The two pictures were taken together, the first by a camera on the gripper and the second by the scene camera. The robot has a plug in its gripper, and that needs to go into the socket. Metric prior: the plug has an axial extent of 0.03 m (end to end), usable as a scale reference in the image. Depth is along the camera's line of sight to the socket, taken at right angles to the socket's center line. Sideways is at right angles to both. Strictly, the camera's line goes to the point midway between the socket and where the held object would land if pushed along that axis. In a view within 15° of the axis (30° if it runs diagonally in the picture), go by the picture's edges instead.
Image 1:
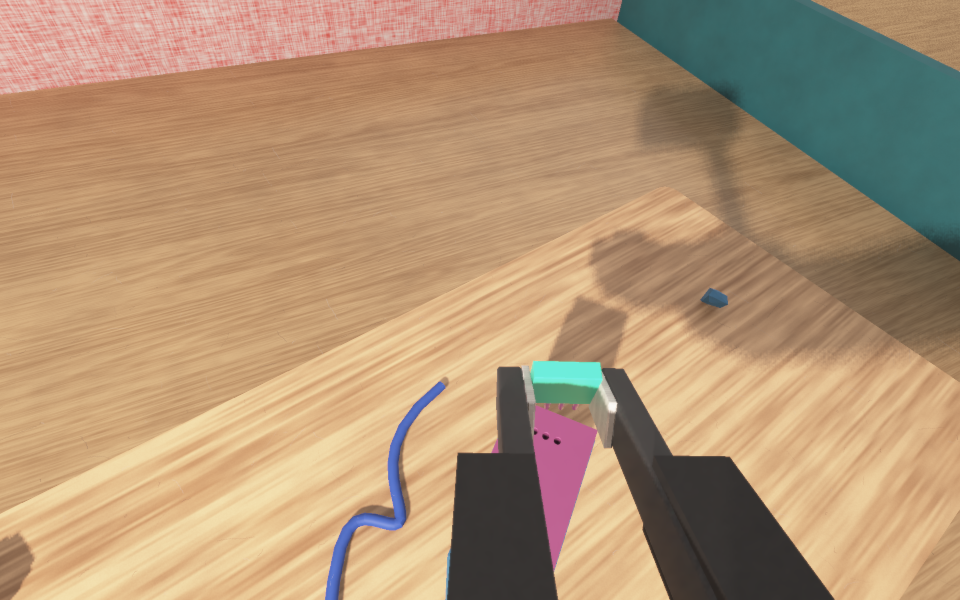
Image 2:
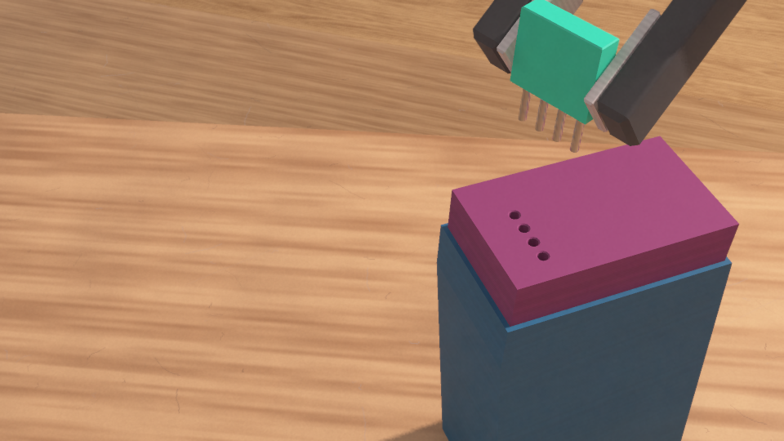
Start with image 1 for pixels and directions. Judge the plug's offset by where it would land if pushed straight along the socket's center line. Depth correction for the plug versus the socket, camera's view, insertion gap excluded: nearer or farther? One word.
farther
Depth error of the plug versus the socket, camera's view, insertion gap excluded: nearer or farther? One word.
nearer
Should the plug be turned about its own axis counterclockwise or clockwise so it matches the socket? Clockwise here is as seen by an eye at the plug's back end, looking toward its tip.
clockwise
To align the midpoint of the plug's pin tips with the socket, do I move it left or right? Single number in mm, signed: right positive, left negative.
-1.8
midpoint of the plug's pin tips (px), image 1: (553, 407)
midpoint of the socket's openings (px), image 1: (540, 433)
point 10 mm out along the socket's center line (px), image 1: (542, 424)
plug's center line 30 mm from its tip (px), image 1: (567, 370)
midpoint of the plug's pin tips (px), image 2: (547, 134)
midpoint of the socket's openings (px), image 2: (528, 234)
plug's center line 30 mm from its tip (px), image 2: (569, 22)
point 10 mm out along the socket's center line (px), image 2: (534, 206)
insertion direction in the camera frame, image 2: [-0.04, 0.71, 0.70]
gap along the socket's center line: 31.0 mm
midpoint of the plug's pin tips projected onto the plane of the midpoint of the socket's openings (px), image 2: (529, 228)
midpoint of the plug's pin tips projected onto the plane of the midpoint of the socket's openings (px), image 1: (543, 437)
